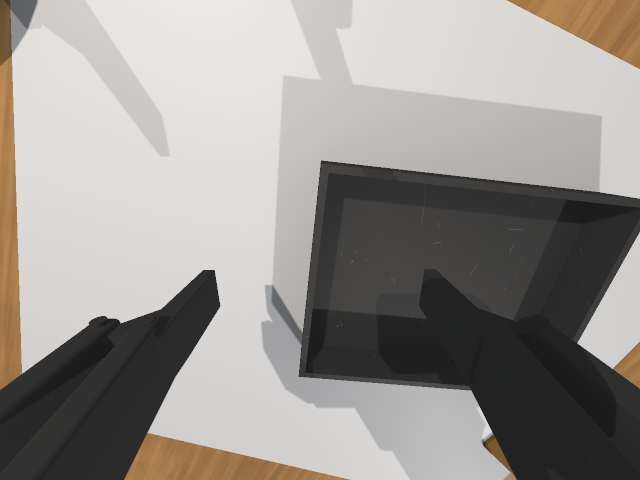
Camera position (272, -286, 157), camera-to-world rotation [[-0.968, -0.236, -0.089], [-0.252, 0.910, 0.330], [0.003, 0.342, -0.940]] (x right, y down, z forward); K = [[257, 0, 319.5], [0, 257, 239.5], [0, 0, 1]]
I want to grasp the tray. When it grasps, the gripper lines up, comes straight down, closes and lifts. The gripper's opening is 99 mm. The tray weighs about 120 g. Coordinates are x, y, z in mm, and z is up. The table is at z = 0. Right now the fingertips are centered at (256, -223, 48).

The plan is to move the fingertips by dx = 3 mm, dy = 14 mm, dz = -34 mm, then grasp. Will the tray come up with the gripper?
Yes

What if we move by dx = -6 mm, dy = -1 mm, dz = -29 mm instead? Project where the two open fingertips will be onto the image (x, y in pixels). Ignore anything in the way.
(246, 264) and (413, 263)

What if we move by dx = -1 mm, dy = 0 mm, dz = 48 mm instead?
(164, 370) and (483, 369)
